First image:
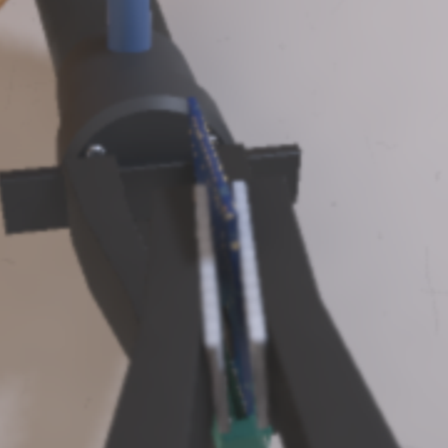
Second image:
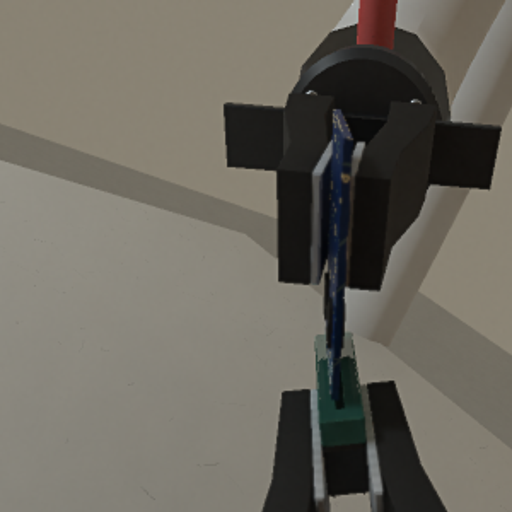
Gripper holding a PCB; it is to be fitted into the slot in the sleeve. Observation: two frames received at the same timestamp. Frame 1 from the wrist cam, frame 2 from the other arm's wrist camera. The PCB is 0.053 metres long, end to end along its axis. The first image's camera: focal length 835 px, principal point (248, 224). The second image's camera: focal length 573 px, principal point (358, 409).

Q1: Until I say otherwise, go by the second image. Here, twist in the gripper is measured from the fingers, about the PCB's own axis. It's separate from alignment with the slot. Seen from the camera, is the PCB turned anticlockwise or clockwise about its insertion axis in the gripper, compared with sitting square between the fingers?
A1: Anticlockwise
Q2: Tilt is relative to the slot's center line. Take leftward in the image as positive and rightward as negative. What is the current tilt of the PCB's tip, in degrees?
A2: 7°
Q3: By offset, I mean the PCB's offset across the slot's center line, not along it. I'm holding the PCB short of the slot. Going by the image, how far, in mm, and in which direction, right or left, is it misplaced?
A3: 1.2 mm, left
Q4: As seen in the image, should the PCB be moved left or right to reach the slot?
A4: Right
